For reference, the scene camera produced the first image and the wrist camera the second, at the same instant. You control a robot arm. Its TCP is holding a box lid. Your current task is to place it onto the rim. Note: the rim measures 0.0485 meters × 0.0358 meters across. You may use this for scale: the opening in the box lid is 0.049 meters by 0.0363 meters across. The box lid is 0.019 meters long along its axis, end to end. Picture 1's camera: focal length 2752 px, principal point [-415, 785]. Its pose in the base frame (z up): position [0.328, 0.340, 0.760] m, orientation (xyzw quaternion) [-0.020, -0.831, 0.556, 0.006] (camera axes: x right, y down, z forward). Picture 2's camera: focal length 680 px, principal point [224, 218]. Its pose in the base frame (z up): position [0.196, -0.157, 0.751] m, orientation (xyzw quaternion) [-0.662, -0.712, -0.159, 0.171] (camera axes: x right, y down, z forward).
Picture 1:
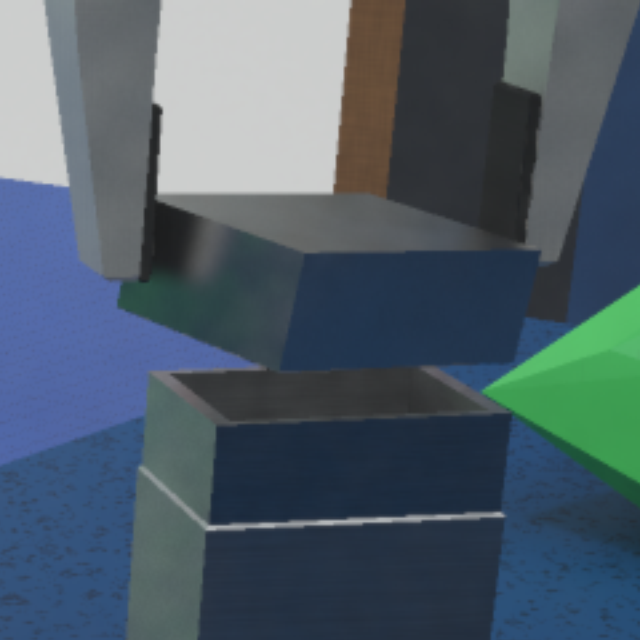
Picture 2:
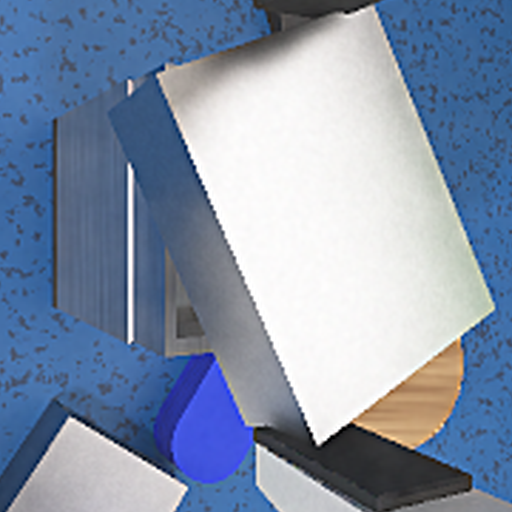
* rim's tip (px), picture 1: [324, 391]
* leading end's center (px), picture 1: [313, 335]
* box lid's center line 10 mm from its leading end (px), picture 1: [327, 275]
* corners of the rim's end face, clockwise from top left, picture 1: [148, 371], [424, 360], [512, 413], [216, 425]
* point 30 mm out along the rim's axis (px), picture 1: [341, 208]
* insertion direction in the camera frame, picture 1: [0.01, 0.92, 0.38]
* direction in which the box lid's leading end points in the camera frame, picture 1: [-0.11, 0.91, 0.39]
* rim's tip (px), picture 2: [258, 210]
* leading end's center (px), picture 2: [273, 221]
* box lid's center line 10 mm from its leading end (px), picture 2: [309, 214]
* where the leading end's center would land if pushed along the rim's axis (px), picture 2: [247, 221]
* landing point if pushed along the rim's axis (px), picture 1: [308, 388]
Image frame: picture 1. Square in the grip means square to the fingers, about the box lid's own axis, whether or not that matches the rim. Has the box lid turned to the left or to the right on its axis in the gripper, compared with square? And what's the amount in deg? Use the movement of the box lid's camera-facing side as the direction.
23 deg right
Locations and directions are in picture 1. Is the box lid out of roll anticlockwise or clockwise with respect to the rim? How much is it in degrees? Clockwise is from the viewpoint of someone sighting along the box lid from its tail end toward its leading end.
23 deg anticlockwise
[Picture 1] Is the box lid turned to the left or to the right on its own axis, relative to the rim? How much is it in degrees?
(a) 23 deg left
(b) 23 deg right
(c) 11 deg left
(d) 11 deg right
b
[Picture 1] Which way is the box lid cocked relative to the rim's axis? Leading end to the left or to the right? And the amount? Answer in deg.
7 deg left
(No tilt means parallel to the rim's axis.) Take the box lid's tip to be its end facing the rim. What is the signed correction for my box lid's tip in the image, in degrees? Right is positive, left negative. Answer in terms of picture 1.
7°
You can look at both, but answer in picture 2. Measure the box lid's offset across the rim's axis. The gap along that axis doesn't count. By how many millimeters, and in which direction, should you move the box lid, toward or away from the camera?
2.3 mm away from the camera
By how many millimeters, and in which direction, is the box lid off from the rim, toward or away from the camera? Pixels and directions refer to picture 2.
2.3 mm toward the camera
